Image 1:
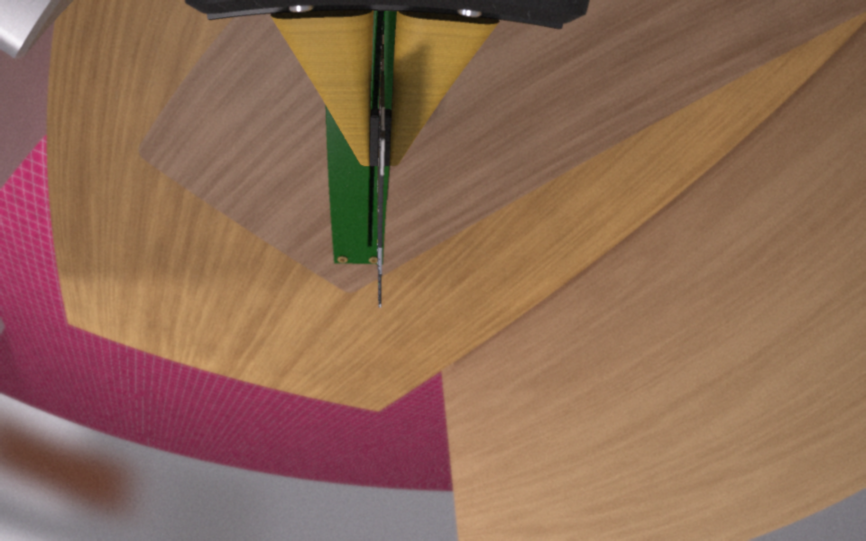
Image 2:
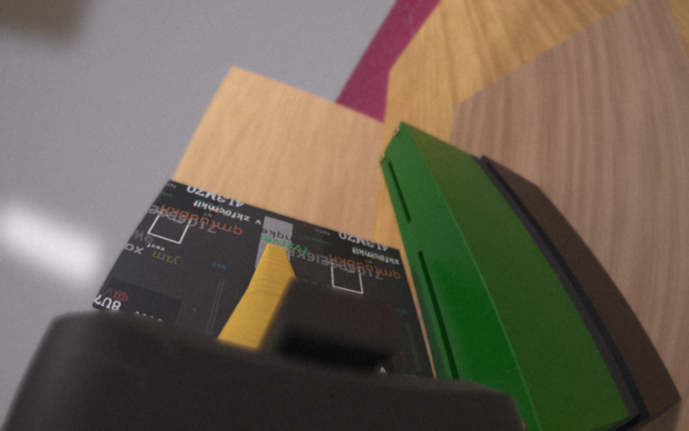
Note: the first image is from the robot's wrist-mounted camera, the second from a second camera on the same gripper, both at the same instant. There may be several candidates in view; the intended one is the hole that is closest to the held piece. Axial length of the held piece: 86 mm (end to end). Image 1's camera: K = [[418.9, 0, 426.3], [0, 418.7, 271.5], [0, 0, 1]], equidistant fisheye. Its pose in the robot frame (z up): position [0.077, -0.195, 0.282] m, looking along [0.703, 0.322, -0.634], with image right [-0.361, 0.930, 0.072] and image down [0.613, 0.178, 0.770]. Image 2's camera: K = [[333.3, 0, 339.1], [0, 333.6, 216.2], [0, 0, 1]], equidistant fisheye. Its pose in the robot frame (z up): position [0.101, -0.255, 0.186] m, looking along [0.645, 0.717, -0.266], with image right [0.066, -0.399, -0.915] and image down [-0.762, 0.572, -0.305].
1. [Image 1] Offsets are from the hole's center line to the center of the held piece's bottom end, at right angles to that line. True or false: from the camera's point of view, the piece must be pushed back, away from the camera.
False
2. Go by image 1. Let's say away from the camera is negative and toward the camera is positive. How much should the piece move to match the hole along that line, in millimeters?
+1.3 mm
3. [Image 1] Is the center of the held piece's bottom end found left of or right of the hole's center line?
Right
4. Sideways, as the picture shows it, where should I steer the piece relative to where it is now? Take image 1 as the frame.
Further left
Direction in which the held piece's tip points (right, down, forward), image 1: [-0.09, -0.76, 0.64]
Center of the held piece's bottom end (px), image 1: (380, 85)
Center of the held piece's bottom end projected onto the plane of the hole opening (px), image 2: (432, 309)
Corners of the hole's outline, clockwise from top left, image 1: (377, 10), (384, 10), (376, 132), (370, 132)
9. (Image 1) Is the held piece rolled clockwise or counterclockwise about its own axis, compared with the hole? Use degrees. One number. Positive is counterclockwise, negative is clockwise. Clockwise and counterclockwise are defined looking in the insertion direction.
1
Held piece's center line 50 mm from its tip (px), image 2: (258, 268)
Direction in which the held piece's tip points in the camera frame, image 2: [0.92, 0.29, 0.27]
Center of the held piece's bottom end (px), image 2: (414, 305)
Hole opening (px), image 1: (376, 75)
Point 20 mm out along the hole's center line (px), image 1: (375, 96)
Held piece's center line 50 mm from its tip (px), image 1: (379, 153)
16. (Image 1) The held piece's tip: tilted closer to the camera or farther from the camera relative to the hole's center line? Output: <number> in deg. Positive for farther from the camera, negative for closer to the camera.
1
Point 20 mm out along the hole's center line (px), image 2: (382, 297)
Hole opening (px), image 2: (436, 309)
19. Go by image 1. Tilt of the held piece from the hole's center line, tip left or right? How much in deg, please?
Left, 1°
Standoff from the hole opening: 7.1 mm
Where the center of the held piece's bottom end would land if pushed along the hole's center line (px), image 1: (380, 78)
